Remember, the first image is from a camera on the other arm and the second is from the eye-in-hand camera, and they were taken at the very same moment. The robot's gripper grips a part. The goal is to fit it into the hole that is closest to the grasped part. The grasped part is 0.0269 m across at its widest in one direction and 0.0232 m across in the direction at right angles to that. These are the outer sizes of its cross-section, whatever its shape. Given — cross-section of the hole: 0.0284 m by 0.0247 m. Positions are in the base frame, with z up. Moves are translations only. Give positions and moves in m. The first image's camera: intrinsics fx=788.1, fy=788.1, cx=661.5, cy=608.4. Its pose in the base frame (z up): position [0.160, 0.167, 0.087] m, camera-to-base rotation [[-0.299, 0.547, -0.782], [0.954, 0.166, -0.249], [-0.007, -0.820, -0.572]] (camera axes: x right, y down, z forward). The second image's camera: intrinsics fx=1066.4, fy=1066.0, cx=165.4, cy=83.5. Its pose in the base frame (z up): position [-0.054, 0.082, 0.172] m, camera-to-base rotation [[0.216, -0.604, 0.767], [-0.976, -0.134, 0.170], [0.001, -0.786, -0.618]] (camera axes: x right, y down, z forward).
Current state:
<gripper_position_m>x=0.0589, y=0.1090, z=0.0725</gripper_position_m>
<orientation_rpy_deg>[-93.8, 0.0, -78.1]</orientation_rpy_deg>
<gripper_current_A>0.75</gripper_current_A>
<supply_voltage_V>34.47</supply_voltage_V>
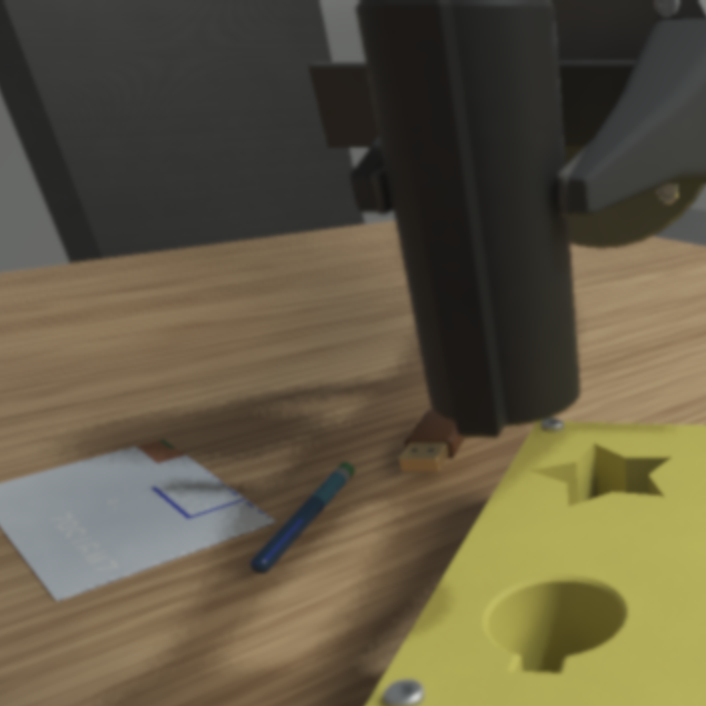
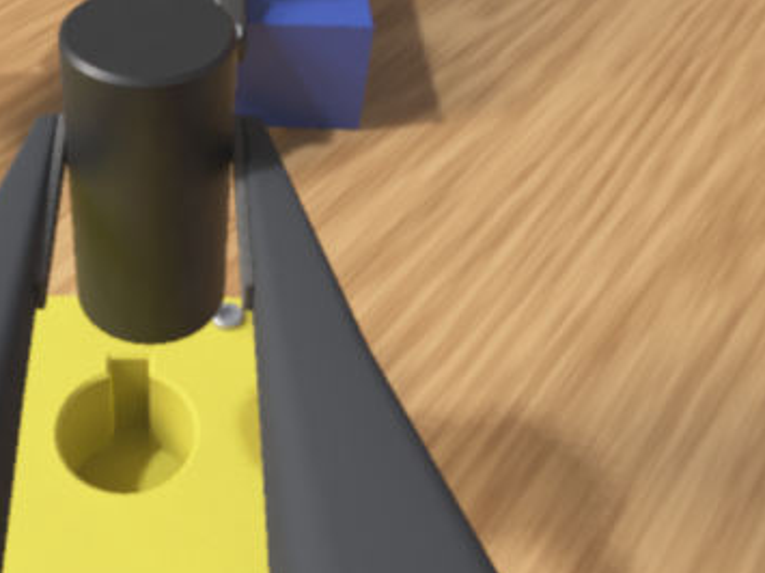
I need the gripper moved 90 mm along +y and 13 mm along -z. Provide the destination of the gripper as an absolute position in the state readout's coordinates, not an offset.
x=0.0589, y=0.1990, z=0.0595
